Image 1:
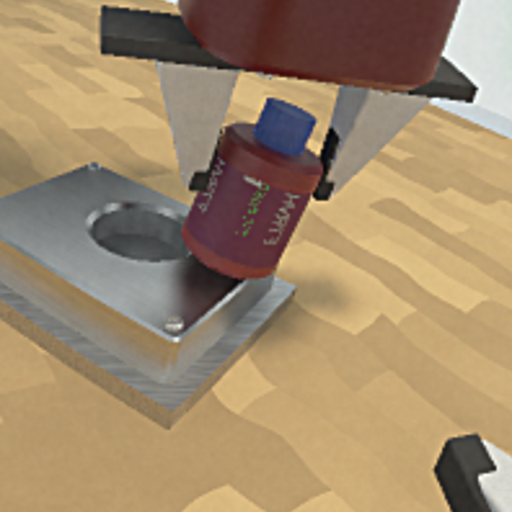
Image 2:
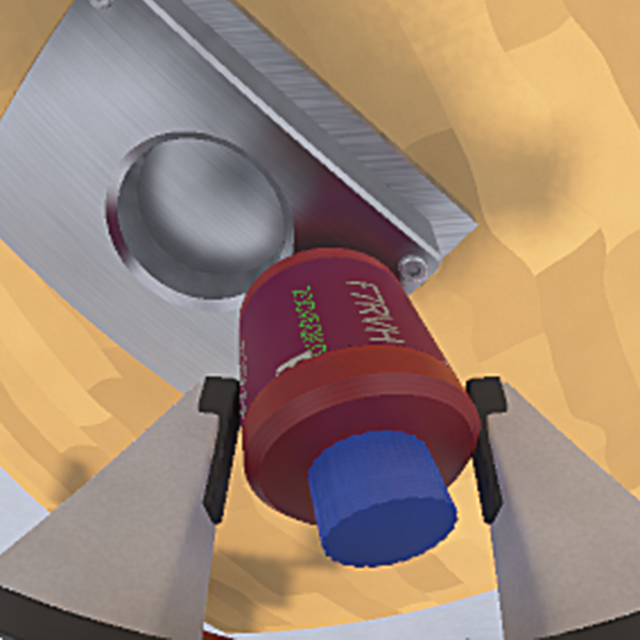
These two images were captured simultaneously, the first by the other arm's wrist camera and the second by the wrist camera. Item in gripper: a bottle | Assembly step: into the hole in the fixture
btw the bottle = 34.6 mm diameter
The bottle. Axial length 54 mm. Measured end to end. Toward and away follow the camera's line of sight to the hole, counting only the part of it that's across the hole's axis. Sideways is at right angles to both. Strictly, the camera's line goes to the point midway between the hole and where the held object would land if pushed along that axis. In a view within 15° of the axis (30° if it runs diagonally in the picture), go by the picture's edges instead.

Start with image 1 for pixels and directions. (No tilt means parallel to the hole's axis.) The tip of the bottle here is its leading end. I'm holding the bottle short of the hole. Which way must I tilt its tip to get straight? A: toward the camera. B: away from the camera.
B

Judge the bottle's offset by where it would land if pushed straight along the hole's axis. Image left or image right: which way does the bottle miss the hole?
Image right

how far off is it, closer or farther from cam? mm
closer, 11 mm

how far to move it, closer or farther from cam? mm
farther, 11 mm

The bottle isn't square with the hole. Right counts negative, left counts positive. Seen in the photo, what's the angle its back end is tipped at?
-11°
